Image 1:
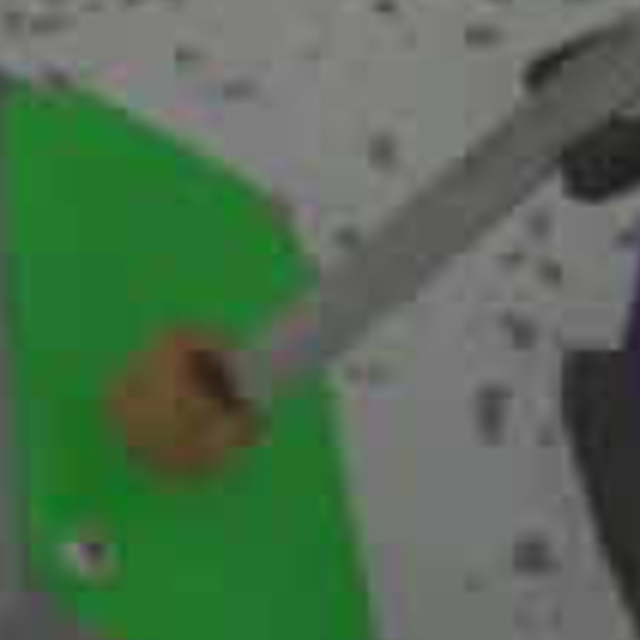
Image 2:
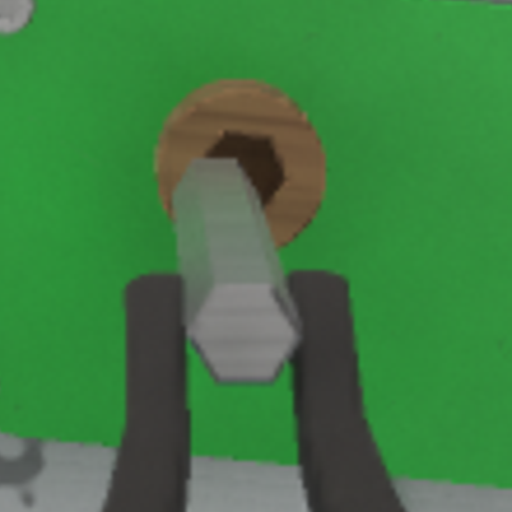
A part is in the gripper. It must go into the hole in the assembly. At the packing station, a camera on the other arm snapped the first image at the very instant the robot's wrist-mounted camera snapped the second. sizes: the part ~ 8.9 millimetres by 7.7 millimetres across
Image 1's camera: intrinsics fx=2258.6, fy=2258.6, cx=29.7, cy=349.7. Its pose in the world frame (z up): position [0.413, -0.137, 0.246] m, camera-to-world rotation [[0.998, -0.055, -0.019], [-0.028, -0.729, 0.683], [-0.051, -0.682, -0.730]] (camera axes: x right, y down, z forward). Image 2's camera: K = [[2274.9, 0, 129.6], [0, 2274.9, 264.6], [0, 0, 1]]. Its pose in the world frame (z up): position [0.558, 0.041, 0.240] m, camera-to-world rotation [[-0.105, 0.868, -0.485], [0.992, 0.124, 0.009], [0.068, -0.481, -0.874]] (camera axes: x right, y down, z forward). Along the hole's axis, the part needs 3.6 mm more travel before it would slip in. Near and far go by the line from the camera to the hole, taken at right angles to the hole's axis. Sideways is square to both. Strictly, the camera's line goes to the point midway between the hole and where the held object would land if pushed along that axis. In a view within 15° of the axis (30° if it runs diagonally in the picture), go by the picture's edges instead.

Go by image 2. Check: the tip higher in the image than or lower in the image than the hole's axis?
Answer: lower
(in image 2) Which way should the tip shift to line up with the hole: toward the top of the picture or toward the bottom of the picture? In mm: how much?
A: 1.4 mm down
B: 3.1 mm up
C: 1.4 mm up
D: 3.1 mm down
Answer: C
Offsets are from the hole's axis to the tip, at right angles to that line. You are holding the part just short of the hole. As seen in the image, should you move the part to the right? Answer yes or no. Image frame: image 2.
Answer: Yes
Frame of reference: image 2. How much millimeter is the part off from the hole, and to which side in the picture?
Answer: 3.0 mm to the left
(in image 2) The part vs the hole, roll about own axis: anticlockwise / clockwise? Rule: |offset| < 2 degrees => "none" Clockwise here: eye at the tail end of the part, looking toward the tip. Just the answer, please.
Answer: anticlockwise
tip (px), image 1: (249, 385)
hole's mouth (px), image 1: (218, 379)
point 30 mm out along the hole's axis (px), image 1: (382, 236)
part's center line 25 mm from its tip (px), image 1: (388, 266)
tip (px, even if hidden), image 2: (214, 193)
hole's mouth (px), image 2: (242, 174)
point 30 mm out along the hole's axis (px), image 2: (256, 223)
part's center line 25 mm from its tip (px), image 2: (223, 235)
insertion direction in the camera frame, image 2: [0.00, -0.19, 0.98]
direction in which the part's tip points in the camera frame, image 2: [0.00, -0.19, 0.98]
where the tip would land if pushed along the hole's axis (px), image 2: (213, 188)
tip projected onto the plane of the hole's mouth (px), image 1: (231, 401)
